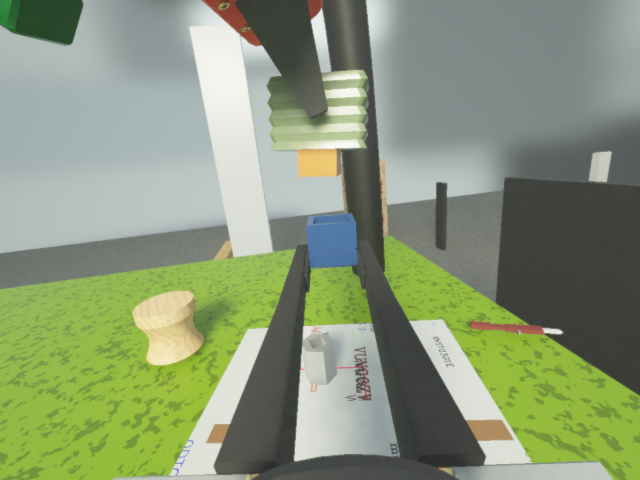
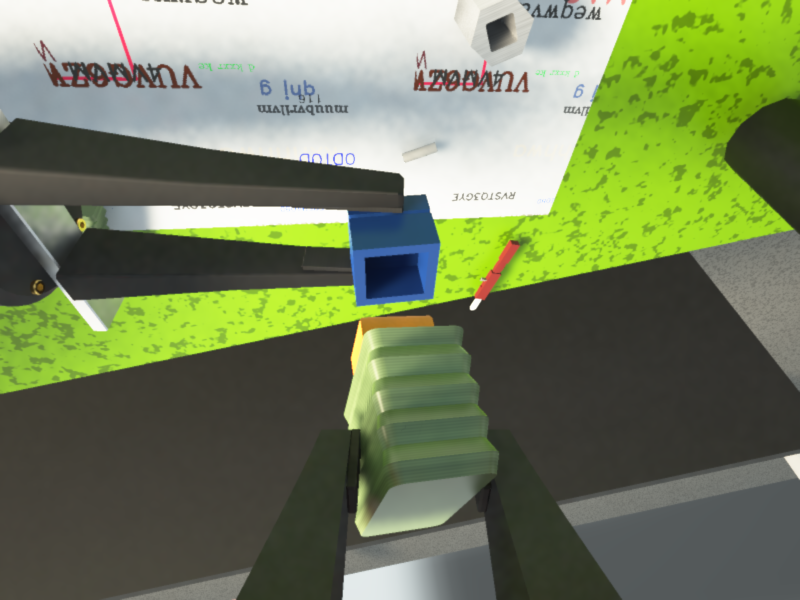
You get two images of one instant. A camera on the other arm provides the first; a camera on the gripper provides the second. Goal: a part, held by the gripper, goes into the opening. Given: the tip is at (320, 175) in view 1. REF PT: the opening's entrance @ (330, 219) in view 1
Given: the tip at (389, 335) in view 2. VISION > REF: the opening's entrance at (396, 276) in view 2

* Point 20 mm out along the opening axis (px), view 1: (328, 181)
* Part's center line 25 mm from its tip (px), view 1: (319, 122)
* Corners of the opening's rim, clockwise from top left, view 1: (314, 216), (346, 214), (349, 221), (312, 224)
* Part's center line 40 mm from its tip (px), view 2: (417, 490)
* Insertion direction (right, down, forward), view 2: [-0.16, -0.77, 0.62]
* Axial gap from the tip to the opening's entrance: 23.7 mm
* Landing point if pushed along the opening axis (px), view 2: (378, 270)
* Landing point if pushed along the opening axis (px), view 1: (324, 221)

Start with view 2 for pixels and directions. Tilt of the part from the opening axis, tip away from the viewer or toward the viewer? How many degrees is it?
Toward, 3 degrees

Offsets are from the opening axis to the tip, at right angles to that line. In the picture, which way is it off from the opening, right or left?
left

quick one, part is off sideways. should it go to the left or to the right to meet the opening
to the right

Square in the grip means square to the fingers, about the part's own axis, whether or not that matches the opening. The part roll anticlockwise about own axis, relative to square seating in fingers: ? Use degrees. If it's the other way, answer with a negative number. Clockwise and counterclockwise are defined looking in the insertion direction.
-10

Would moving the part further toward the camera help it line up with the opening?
No

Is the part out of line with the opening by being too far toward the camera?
Yes

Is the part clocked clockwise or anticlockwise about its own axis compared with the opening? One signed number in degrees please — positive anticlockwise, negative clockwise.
-9

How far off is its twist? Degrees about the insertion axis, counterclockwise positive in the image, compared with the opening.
-9

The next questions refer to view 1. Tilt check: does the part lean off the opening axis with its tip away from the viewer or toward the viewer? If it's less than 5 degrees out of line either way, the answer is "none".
none
